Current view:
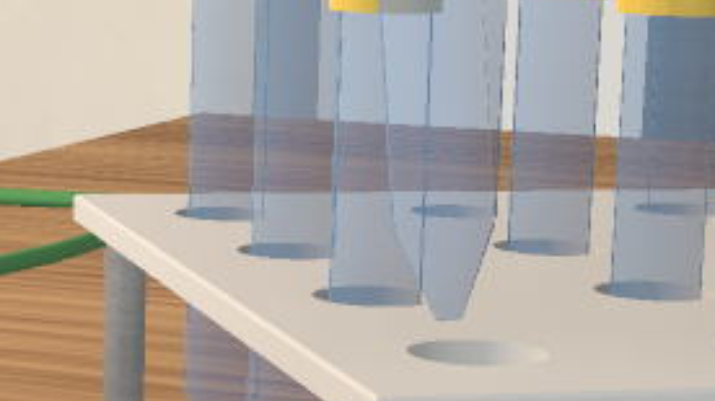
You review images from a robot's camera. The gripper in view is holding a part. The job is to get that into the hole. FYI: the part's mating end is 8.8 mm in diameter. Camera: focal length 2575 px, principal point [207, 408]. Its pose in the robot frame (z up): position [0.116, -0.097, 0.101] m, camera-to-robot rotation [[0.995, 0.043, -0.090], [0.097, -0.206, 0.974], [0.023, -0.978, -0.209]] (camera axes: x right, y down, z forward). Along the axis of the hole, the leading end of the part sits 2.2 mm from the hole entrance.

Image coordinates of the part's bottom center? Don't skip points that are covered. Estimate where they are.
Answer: [448, 319]

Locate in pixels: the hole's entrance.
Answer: [477, 352]

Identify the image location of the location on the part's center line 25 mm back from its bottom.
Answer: [432, 27]

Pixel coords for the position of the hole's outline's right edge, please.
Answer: [548, 355]

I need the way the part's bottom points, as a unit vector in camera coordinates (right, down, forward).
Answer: [0.06, 0.99, 0.09]

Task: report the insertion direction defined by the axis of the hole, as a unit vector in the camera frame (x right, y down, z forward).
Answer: [-0.02, 0.98, 0.21]

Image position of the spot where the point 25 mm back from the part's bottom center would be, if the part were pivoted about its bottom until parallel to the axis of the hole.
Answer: [461, 26]

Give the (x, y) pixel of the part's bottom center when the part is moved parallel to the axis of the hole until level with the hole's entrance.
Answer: [447, 343]

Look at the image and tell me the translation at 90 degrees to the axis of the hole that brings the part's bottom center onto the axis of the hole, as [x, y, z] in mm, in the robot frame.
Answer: [2.5, -3.6, 0.0]

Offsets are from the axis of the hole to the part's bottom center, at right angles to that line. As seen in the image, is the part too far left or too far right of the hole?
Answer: Too far left

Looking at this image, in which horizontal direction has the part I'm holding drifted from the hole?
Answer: To the left.

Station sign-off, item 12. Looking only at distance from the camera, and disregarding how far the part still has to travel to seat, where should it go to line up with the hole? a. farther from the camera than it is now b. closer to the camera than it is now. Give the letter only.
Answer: b

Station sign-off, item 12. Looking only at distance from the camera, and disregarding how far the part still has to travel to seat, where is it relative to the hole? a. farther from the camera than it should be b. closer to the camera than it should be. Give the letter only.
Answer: a

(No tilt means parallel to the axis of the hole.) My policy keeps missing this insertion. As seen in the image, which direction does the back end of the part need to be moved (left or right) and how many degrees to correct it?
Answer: Right, 6 degrees

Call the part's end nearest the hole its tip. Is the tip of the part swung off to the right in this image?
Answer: Yes.

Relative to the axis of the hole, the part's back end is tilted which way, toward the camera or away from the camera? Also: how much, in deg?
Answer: Away, 6°

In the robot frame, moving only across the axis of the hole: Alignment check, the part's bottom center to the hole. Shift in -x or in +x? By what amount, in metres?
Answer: +x, 0.0025 m

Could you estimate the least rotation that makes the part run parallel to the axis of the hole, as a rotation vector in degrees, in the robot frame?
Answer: [6, 6, 0]

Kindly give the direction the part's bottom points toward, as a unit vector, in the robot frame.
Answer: [0.10, -0.11, -0.99]

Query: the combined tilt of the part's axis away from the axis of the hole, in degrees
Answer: 9°
